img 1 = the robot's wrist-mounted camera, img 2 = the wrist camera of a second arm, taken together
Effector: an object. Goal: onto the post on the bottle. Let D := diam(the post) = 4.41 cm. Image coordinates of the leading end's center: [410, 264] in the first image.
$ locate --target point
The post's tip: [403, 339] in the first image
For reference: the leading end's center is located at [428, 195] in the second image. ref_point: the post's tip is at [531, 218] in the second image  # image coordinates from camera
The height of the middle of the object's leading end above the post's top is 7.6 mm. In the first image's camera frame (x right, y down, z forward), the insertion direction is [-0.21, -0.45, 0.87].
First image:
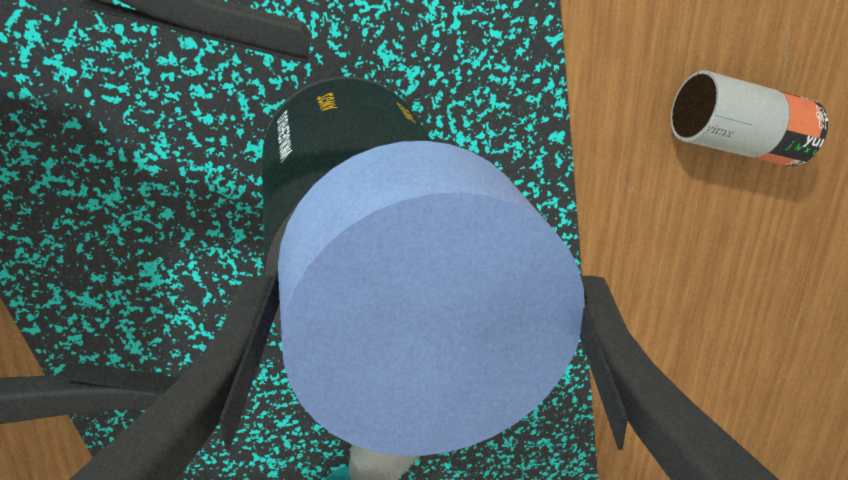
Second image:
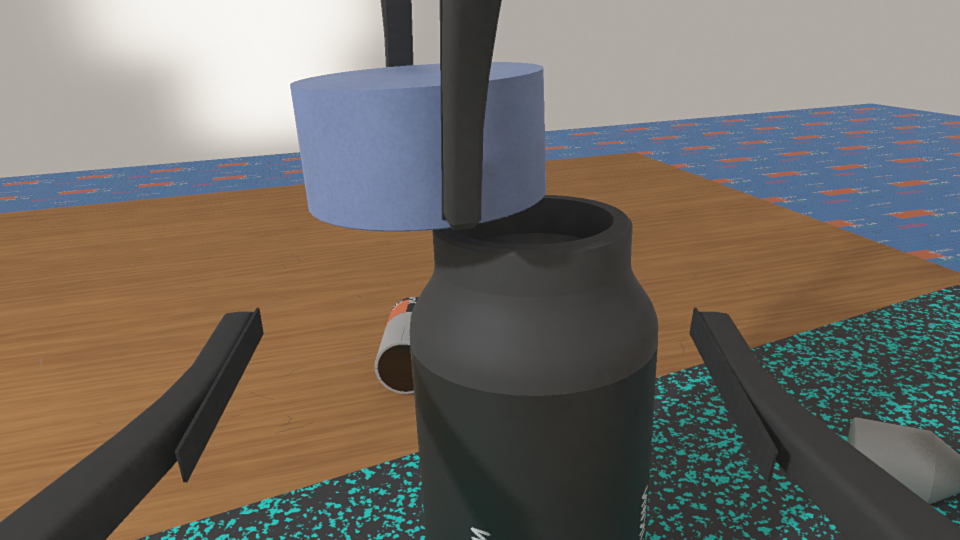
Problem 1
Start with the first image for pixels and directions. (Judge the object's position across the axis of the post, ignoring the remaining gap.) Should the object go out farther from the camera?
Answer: Yes
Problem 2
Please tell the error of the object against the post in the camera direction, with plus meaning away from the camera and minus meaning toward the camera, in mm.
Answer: -21.8 mm
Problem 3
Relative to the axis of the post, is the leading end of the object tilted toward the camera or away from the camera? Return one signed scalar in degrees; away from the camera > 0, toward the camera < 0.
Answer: 1
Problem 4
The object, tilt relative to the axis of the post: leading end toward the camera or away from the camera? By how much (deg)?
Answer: 1° away
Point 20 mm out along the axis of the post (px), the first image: [422, 400]
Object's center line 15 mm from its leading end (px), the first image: [426, 305]
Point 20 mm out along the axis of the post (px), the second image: [530, 127]
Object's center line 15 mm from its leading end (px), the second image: [422, 123]
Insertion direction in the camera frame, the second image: [0.04, 0.93, 0.36]
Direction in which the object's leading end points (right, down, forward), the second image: [0.06, 0.93, 0.37]
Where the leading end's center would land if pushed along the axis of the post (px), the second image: [430, 230]
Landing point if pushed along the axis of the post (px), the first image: [402, 246]
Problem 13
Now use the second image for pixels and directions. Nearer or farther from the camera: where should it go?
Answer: farther
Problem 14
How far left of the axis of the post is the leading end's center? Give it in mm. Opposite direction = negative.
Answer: 22.0
